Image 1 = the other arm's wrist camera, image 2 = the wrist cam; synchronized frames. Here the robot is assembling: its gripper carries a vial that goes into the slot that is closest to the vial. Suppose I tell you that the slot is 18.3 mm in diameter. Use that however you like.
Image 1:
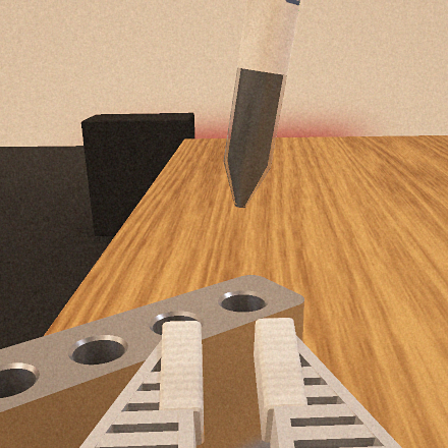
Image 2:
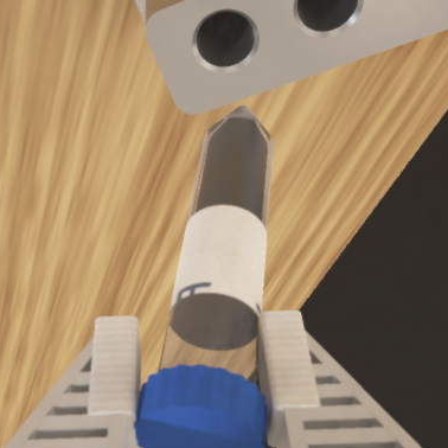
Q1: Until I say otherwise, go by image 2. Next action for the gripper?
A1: Swing the vial's rear end 10° right and 2° to the far side, pivoting on its tip. Shift the vial 1.6 mm left and 0.9 mm to the far side. Then push it straight in.
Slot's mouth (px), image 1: (243, 300)
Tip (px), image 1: (240, 206)
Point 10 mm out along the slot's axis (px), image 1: (243, 278)
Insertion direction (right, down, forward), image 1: [0.03, 0.91, 0.41]
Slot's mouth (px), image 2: (225, 42)
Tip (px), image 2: (242, 112)
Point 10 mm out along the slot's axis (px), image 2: (228, 58)
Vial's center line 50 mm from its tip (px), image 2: (225, 241)
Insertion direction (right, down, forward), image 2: [-0.03, -0.75, 0.66]
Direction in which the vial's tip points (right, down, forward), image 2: [0.14, -0.74, 0.66]
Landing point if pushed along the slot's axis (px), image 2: (230, 38)
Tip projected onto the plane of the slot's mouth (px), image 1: (240, 302)
